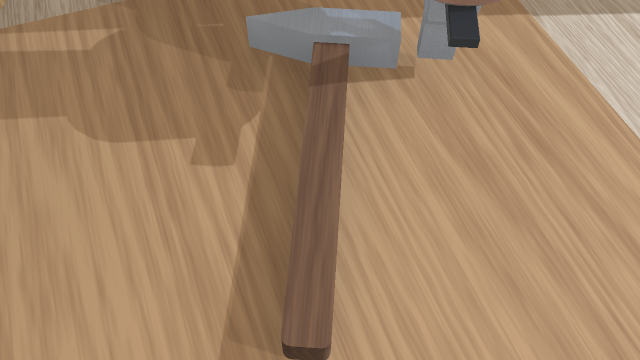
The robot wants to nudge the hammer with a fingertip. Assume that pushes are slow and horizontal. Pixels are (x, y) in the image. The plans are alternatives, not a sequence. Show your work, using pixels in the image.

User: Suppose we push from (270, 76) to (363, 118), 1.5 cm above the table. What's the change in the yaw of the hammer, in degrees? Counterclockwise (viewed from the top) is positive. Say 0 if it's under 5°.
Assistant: Center of mass: (336, 51)
Looking along the push, its line passes 4.1 cm right of the center of mass.
Pushing on the right turns it counterclockwise.
Answer: 35

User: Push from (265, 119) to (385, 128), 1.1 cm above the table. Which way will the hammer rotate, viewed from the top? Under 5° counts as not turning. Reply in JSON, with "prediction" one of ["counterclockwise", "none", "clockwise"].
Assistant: Center of mass: (336, 51)
Looking along the push, its line passes 5.6 cm right of the center of mass.
Pushing on the right turns it counterclockwise.
Answer: {"prediction": "counterclockwise"}

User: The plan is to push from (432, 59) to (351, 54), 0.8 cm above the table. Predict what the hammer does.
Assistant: Center of mass: (336, 51)
Looking along the push, its line passes 0.1 cm right of the center of mass.
That leaves almost no lever to turn it.
Answer: It slides along with almost no turn.
